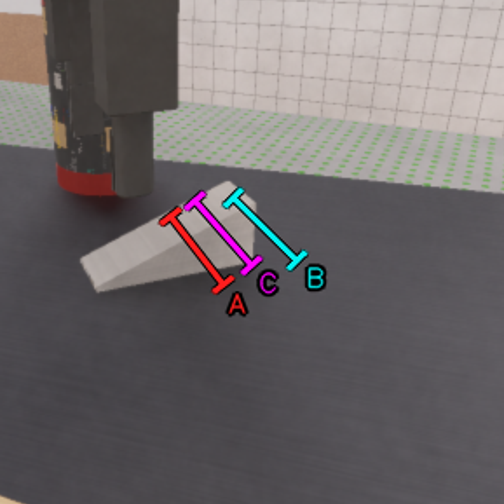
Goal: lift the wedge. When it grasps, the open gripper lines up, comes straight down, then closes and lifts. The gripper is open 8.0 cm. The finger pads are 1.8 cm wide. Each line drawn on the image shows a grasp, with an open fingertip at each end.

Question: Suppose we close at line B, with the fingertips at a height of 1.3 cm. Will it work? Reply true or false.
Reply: false
